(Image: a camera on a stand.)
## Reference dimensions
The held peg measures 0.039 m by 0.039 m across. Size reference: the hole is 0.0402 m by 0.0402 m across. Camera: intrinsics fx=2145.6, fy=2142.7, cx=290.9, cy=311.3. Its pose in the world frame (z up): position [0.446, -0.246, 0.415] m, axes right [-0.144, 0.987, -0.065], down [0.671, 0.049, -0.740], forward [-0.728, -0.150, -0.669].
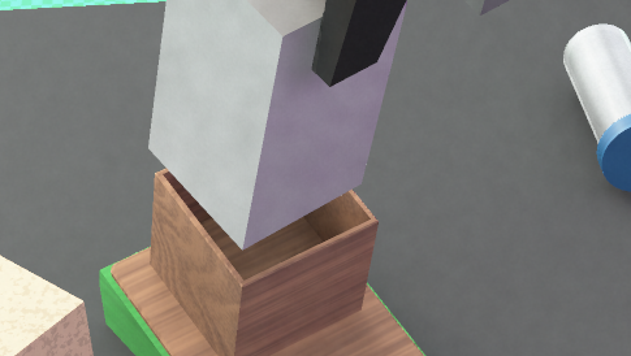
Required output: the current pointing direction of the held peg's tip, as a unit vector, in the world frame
[-0.18, -0.22, -0.96]
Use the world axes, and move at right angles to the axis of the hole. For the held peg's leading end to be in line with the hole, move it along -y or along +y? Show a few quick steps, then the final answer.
Move right ≈ 3.9 mm, along [-0.08, 0.98, -0.17]
Move to the far side ≈ 8.3 mm, along [-0.98, -0.04, 0.21]
y: 3.9 × 0.98 + 8.3 × -0.04 = 3.5 mm
Answer: +y
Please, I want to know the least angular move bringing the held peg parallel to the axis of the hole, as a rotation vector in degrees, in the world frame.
[2, 1, -1]
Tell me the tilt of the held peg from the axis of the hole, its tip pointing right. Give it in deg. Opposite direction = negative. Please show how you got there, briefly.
Tip at (255,166)
50 mm back along its center line: (280,31)
If it were straight, that would be at (270,33)
The difference has a component of 9.4 px right
At about 4.24 px/mm, that's 9.4 / 4.24 = 2.2 mm
Its back end leans asin(2.2 / 50) = 3° that way, so its tip points left
Answer: -3
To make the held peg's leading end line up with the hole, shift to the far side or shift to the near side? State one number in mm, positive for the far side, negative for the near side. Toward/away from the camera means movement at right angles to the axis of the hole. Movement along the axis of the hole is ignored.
8.3
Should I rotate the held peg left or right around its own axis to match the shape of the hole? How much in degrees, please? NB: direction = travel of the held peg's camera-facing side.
5° left
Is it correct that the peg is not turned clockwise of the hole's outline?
Yes
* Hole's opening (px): (266,196)
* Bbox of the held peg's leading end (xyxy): [148, 86, 361, 250]
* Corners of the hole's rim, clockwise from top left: (162,174), (288,117), (371,219), (243,280)
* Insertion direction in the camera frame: [-0.09, 0.57, 0.82]
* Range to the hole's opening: 57.1 cm
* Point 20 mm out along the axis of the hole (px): (272,149)
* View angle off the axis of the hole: 38°
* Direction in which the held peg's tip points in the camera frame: [-0.13, 0.58, 0.80]
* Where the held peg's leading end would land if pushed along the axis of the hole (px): (248,219)
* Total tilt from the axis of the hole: 3°
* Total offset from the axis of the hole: 9.2 mm
